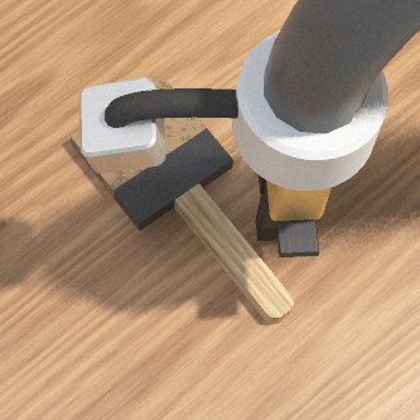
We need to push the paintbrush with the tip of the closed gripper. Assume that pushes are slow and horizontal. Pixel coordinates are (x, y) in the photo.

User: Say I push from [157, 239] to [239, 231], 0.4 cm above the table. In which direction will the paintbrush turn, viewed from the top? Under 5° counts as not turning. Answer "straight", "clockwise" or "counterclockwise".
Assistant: counterclockwise
